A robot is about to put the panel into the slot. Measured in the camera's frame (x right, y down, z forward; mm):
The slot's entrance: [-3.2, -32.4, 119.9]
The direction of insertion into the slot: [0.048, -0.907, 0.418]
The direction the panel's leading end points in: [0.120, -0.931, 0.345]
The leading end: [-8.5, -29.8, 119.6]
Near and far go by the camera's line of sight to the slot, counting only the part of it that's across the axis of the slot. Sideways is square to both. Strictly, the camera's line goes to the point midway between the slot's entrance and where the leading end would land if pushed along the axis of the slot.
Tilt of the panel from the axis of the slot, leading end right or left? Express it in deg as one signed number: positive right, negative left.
4

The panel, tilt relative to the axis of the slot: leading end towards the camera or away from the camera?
Towards

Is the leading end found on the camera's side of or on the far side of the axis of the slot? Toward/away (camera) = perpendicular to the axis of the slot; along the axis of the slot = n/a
Far side

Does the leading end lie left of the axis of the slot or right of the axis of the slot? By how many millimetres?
Left, 5.1 mm
